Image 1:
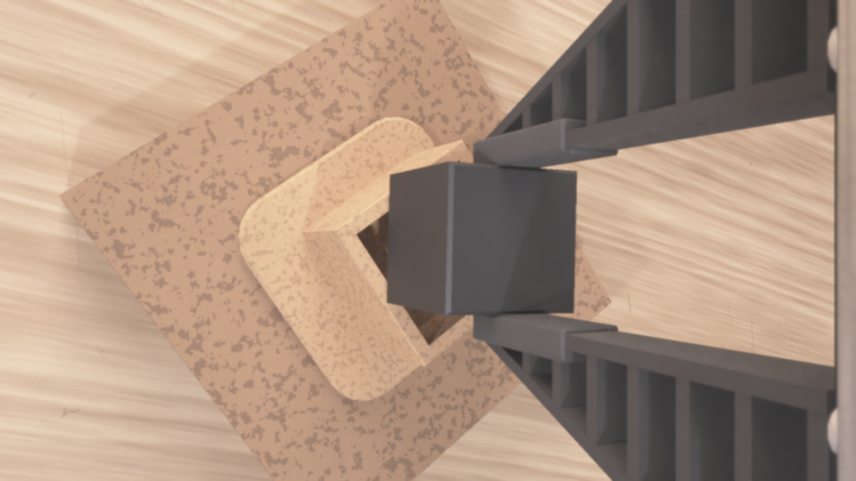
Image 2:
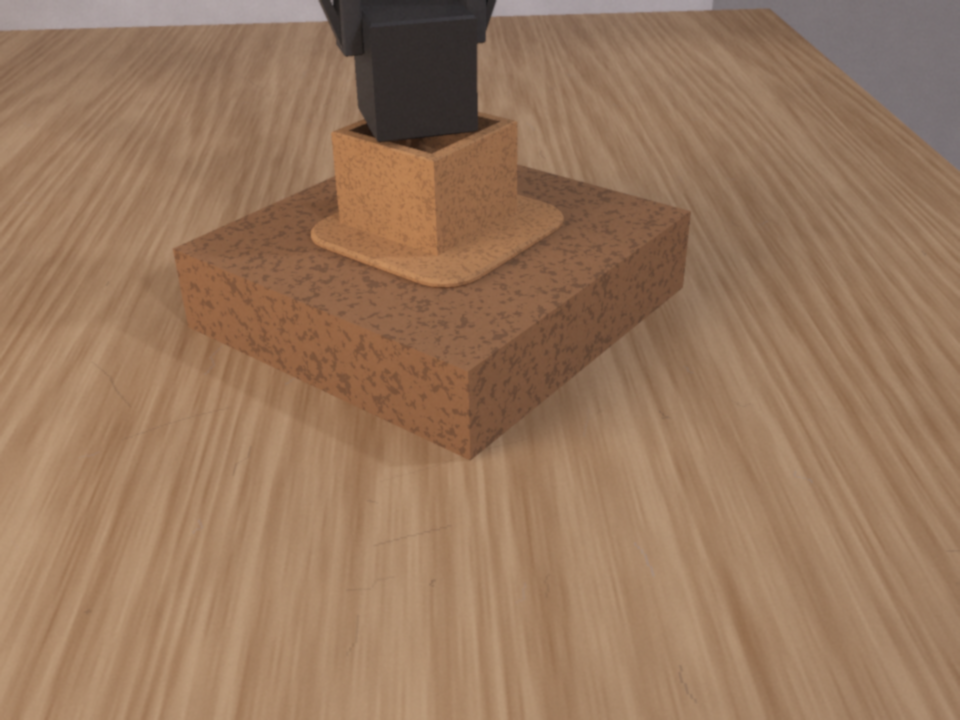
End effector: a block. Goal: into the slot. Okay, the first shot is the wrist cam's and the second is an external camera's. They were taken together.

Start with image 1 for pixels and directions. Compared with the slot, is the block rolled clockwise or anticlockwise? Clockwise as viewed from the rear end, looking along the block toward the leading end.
clockwise
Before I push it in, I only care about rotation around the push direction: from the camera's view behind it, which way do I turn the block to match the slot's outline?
Counterclockwise
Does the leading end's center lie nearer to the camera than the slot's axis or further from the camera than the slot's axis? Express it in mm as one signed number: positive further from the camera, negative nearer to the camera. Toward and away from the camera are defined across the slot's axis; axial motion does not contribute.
-1
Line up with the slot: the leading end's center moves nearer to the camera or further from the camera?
further
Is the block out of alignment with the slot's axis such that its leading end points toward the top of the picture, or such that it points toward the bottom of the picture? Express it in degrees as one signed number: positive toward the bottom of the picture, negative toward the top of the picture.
0
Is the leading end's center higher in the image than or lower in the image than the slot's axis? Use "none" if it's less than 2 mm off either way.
higher
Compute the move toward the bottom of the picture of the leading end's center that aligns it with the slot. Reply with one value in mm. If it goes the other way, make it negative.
3
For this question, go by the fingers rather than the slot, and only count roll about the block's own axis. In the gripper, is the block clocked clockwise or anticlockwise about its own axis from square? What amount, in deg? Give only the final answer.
clockwise, 1°
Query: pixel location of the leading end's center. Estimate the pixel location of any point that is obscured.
(444, 240)
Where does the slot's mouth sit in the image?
(444, 251)
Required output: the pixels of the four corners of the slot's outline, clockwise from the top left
(355, 234), (459, 159), (523, 267), (428, 345)
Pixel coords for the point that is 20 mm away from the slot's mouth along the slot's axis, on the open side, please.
(488, 252)
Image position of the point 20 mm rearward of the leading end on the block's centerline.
(488, 240)
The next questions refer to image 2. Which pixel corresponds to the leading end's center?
(416, 121)
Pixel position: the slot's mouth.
(425, 125)
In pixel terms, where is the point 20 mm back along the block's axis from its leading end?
(413, 47)
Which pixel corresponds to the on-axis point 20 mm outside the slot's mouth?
(421, 53)
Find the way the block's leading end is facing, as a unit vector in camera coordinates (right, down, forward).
[0.01, 0.84, 0.55]
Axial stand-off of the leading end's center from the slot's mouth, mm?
2 mm
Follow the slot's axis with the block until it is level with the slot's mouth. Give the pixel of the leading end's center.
(416, 128)
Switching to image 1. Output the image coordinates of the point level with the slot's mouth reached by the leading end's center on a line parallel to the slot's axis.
(440, 240)
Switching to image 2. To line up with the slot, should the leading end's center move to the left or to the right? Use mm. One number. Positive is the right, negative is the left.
2
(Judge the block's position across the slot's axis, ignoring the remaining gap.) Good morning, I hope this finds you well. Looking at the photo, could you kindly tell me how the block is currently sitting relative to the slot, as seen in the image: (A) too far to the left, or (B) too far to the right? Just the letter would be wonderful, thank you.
A
